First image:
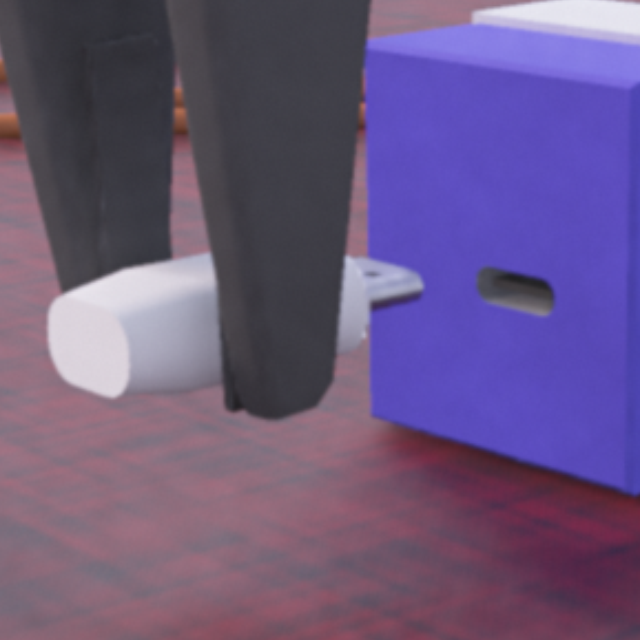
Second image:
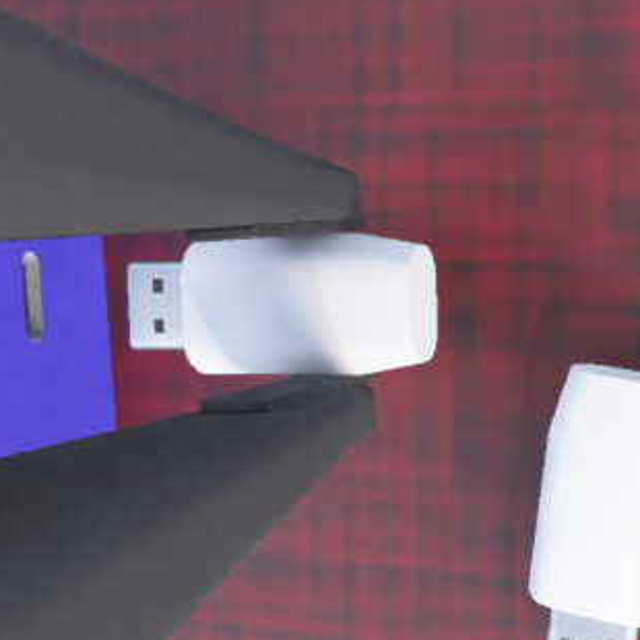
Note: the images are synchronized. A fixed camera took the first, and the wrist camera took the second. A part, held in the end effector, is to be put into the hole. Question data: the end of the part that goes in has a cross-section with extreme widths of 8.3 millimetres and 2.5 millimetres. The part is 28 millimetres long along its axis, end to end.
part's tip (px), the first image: (389, 278)
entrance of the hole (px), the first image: (514, 290)
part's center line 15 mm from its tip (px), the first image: (236, 313)
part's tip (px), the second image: (133, 305)
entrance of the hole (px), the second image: (32, 297)
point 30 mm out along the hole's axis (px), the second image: (316, 280)
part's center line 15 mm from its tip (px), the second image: (281, 304)
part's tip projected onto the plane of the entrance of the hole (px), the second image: (16, 312)
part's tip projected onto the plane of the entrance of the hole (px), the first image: (504, 251)

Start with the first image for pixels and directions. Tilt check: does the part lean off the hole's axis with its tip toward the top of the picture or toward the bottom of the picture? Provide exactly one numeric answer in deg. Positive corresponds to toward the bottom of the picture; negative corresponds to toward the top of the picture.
1

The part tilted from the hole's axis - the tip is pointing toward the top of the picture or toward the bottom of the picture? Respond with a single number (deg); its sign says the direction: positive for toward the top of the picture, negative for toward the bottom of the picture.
-1

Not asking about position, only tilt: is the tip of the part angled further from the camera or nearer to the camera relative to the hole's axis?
nearer
